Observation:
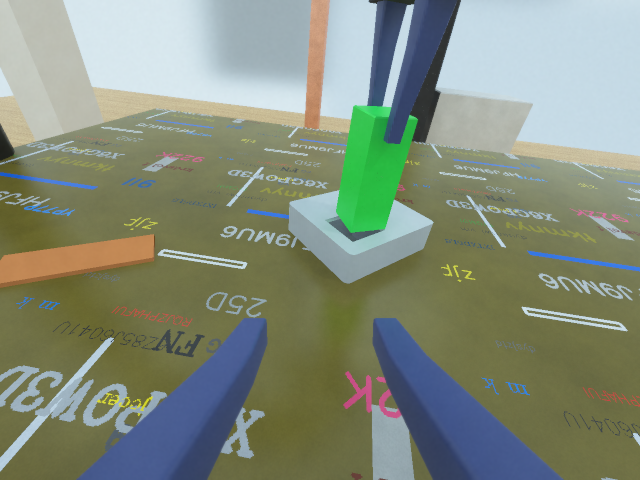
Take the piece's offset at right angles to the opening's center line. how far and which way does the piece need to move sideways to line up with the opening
3.3 mm left
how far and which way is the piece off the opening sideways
3.3 mm right
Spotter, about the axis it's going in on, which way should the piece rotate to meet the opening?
Counterclockwise
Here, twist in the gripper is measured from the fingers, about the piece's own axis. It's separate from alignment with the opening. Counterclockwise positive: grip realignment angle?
-9.1°
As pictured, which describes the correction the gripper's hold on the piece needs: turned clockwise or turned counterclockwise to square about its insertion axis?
It needs to be turned clockwise.
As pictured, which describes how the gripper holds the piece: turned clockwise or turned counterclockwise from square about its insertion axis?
It's held turned counterclockwise from square.
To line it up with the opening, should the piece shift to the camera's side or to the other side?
the camera's side
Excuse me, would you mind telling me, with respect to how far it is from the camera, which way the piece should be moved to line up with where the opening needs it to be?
Nearer the camera
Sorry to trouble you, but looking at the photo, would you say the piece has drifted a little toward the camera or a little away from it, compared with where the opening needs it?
away
